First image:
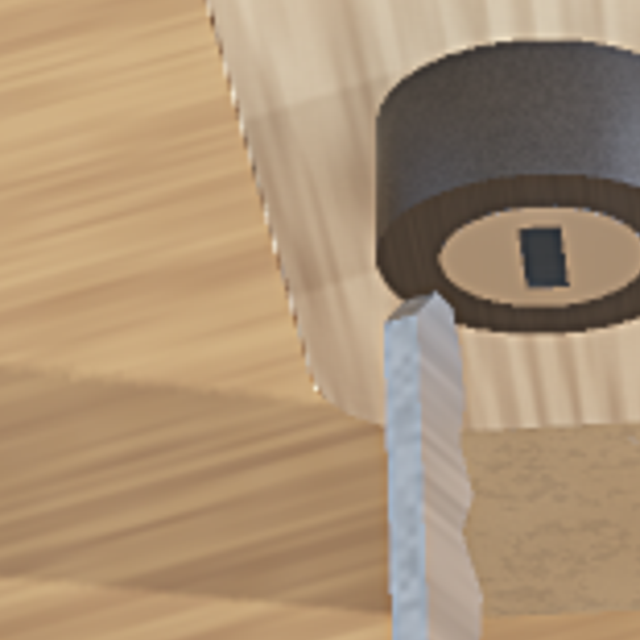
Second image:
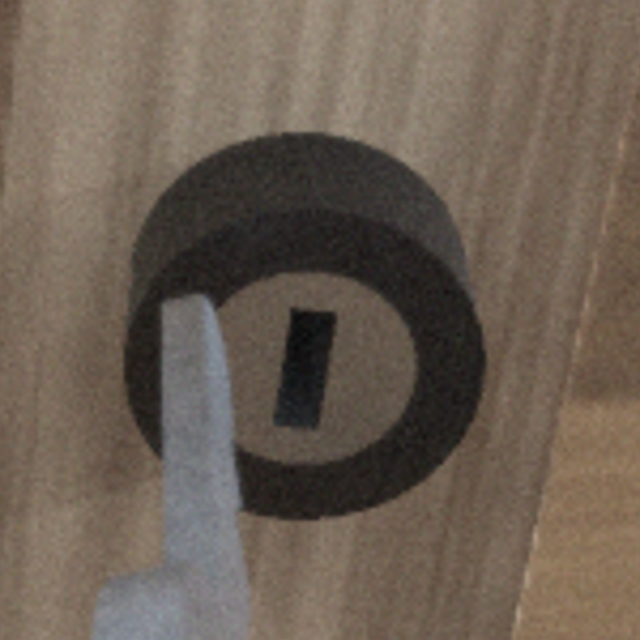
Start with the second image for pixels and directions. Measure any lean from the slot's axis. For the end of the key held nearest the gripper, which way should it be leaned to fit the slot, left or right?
left
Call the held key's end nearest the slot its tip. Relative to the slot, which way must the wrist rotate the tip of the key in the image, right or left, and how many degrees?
Right, 2 degrees
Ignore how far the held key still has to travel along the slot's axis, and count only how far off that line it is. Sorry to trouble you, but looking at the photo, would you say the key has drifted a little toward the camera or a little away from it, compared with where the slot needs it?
toward
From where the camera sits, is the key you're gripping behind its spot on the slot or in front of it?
In front
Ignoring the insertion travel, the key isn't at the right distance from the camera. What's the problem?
It's too close to the camera.
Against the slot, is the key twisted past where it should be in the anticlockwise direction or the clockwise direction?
anticlockwise
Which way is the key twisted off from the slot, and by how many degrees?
Counterclockwise, 21°
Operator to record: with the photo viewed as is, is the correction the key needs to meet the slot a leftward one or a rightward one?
Rightward
